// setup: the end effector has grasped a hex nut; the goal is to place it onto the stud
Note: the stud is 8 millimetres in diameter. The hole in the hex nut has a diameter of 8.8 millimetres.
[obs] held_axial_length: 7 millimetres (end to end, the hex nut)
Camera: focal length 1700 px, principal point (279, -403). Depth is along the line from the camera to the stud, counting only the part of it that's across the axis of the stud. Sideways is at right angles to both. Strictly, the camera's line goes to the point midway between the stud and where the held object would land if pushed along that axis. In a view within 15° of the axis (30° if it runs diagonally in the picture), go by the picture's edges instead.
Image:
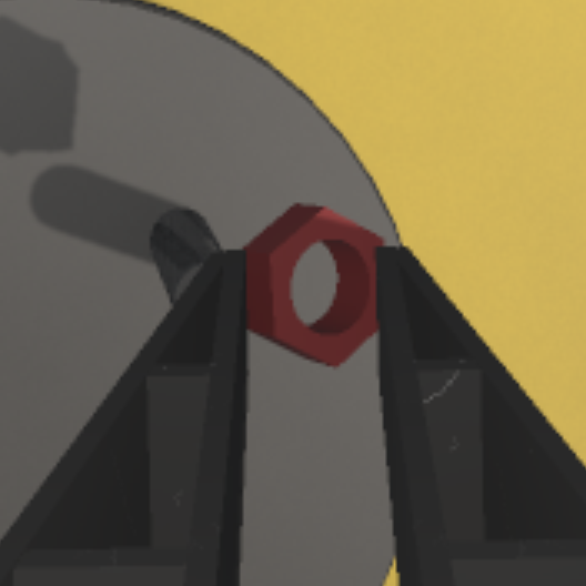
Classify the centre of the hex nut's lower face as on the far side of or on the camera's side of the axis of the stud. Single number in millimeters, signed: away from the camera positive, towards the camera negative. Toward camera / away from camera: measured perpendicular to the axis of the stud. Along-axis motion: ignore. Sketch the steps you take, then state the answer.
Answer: Leading end at (299, 280), stud at (207, 297)
Gap along the axis ≈ 18.9 mm
Pushed straight on, it lands at (266, 229)
Its miss has a component of 26.0 px towards the camera
Scale that way ≈ 8.96 px/mm
Offset = 26.0 / 8.96 = 2.9 mm
Answer: -2.9

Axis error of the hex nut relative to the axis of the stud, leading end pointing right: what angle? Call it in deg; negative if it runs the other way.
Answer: -19

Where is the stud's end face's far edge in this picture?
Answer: (223, 327)

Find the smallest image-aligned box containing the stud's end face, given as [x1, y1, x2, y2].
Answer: [173, 262, 241, 333]

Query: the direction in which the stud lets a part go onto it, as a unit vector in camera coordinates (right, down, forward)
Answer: [-0.18, 0.09, 0.98]

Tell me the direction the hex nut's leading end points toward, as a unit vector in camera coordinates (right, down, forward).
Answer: [-0.45, 0.25, 0.86]

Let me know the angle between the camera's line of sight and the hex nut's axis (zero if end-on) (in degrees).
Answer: 28°

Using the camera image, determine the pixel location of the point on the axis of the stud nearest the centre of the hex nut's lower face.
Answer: (233, 356)
